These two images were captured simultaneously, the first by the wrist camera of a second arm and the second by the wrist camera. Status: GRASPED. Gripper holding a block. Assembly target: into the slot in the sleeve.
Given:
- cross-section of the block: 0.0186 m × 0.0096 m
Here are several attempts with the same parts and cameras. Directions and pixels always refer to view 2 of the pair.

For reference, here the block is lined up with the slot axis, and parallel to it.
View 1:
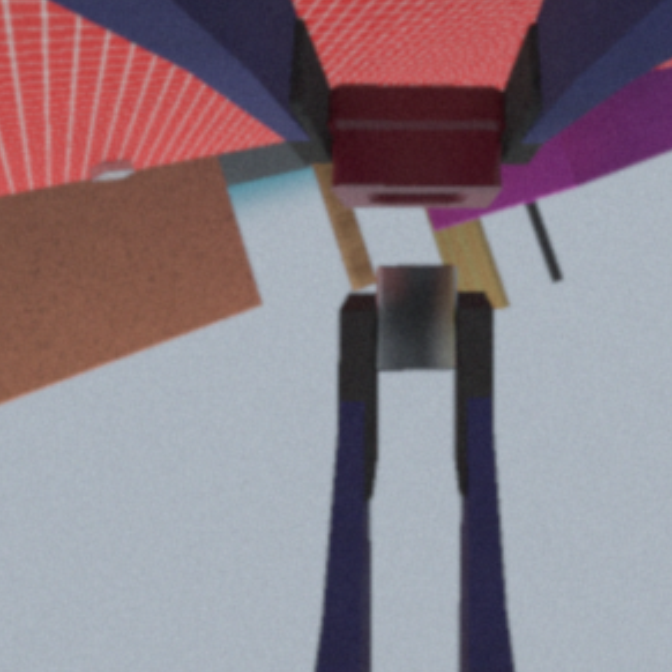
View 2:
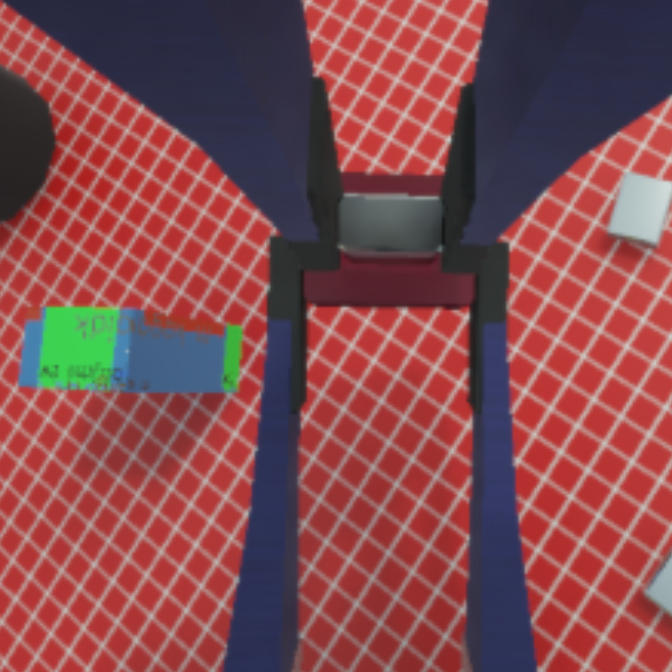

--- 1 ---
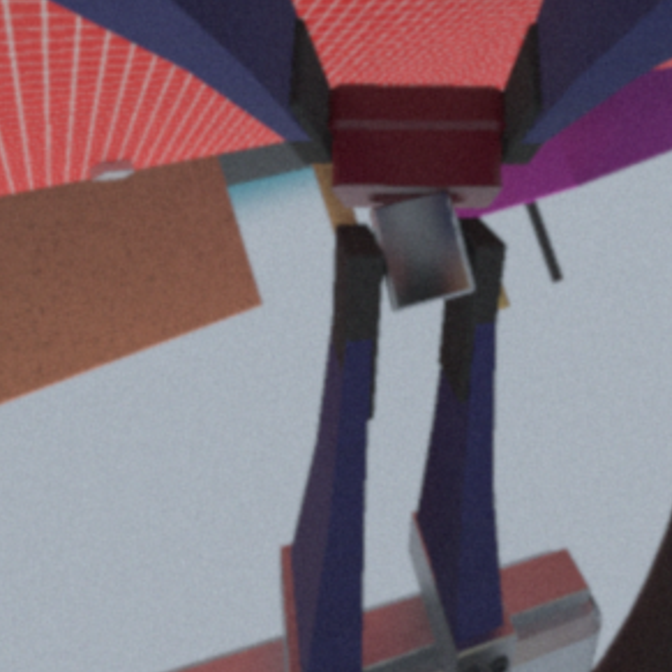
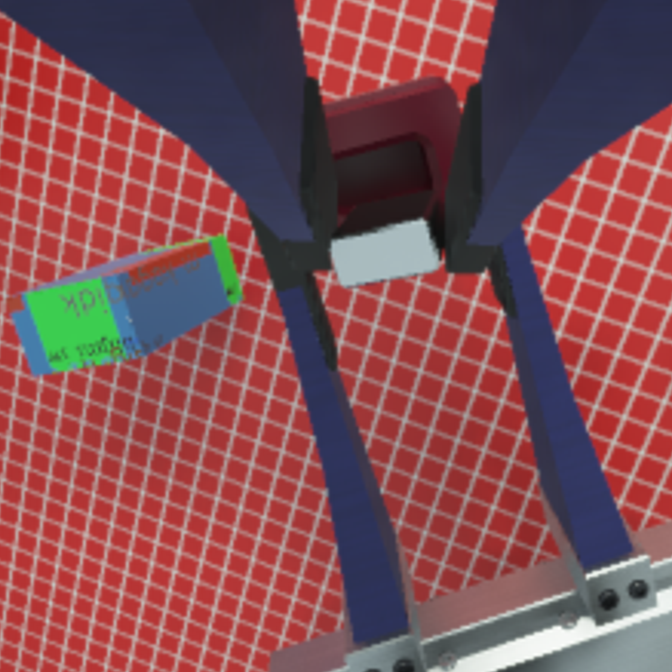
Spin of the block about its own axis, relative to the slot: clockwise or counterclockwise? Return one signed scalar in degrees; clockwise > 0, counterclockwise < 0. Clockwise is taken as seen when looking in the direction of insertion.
1

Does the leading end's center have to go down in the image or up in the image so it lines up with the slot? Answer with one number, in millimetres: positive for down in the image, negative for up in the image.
-7.5

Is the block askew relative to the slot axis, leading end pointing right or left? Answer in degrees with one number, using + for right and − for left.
14
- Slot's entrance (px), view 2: (380, 180)
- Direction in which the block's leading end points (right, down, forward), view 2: [0.07, -0.35, 0.93]
